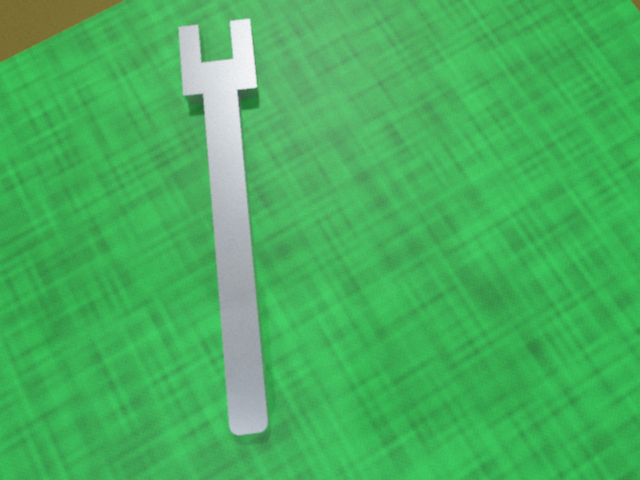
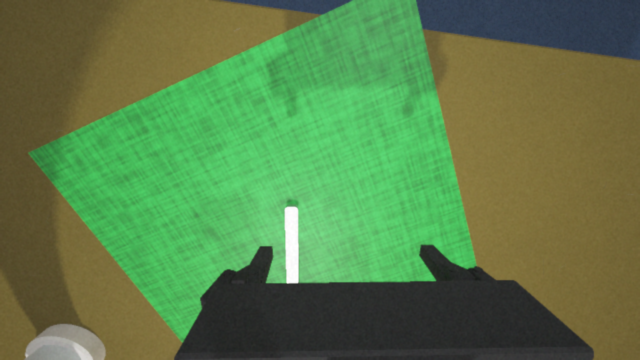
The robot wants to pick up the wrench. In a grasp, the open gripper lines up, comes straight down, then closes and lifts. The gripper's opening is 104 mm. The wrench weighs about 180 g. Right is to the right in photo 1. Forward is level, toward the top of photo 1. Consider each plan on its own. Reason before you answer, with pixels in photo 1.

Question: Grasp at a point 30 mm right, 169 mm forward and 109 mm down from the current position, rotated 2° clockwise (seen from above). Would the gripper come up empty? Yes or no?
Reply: Open fingertips: (102, 84) and (337, 59)
Their height above the table: 4 mm
Way in: clear.
The fingers overlap it by 4 mm from their tips.
Width at the pads: 30 mm
Once gripped, the pads press on it head-on.
Weight: about 180 g
Center of mass: (230, 194), 57 mm horizontally from the middle of where it's gripped
The pads can hold that.
Answer: No

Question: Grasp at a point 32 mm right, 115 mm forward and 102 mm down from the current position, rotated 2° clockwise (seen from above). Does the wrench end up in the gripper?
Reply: Open fingertips: (85, 199) and (343, 171)
Their height above the table: 11 mm
Way in: clear.
Between the pads: nothing. They close 2 mm short of it.
Answer: No

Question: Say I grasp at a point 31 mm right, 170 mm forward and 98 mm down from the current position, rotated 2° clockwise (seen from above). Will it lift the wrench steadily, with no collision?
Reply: Open fingertips: (91, 69) and (341, 43)
Their height above the table: 14 mm
Way in: clear.
Between the pads: nothing. They close 6 mm short of it.
Answer: No.
